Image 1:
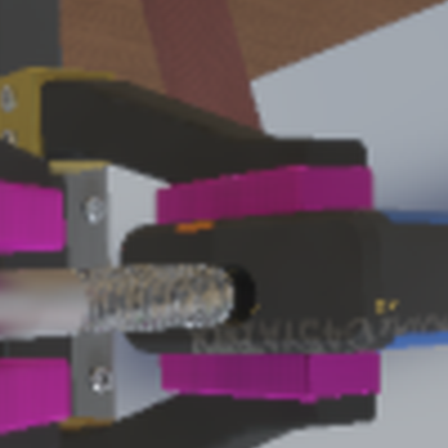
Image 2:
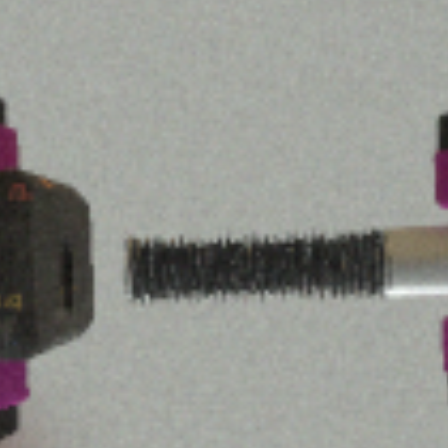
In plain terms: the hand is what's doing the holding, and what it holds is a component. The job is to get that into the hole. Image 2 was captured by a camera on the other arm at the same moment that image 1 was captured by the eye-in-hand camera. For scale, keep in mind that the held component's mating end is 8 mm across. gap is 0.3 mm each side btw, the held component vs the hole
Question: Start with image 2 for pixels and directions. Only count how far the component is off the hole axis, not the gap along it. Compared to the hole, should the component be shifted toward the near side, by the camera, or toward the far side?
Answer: Toward the near side, 2.0 mm.
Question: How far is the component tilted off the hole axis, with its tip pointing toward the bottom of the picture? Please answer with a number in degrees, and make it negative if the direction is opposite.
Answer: -1
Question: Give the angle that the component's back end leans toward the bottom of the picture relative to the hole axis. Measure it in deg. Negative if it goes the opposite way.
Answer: 1
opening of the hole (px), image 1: x=231, y=295
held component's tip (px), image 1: x=211, y=294
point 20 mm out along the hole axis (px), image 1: x=129, y=298
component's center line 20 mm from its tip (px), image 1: x=107, y=299
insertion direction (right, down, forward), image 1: [0.71, -0.01, 0.70]
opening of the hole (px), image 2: x=67, y=275
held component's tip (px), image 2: x=128, y=271
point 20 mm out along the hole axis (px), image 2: x=251, y=267
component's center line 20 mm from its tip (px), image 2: x=312, y=265
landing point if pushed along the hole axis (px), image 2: x=70, y=273
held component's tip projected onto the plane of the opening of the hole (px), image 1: x=243, y=293
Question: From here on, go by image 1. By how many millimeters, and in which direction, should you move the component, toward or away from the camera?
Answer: 2.0 mm away from the camera
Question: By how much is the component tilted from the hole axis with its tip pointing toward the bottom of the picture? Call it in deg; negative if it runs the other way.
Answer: -1
